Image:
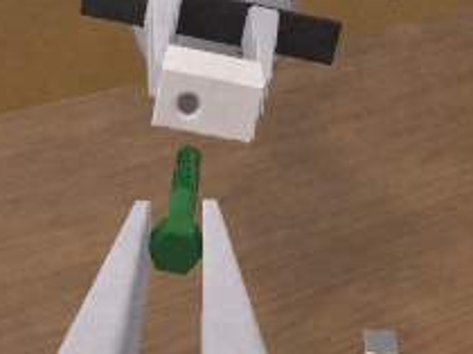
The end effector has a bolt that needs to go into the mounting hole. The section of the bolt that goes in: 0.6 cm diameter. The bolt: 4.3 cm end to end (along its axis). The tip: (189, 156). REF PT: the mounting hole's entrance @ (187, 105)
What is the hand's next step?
Tilt the bolt's back end 2° toward the camera, pivoting on its tip. Move the bolt 1.9 mm left and 1.4 mm away from the camera. Then slide it straight in.

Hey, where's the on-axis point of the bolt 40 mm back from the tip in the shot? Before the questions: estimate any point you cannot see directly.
(176, 246)

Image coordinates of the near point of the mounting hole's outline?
(189, 94)

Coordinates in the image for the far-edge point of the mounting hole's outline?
(186, 115)

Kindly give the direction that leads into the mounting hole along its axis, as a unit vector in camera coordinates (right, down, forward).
[-0.03, -0.32, 0.95]

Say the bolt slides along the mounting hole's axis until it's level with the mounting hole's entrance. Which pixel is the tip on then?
(194, 101)

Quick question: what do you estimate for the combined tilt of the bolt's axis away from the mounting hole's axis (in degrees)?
3°
